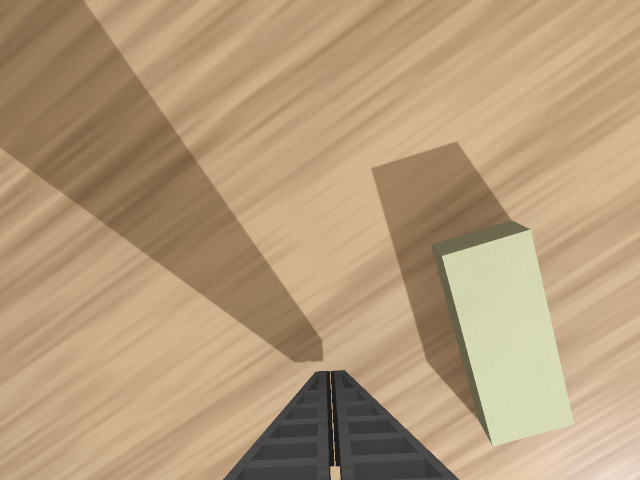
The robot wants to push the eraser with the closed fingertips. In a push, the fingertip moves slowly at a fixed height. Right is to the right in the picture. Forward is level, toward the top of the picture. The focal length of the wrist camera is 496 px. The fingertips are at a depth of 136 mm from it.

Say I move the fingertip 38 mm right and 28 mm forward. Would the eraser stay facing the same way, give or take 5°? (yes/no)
no

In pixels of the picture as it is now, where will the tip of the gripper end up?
[475, 282]

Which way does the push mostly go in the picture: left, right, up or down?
right

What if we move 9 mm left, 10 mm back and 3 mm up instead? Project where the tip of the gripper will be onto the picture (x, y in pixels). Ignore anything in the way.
[298, 421]

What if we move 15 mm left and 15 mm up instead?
[268, 411]
